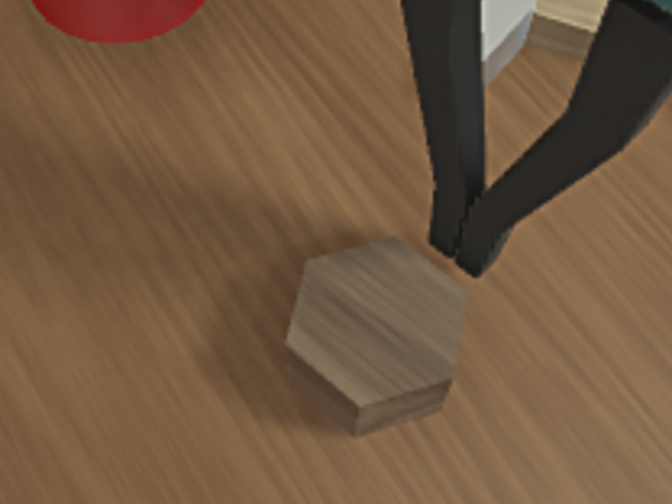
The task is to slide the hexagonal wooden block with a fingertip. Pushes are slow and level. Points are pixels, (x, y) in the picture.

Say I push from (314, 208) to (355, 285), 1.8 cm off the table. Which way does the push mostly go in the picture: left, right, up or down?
down

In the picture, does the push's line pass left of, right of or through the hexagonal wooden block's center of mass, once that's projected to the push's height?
Through it

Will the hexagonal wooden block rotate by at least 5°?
No
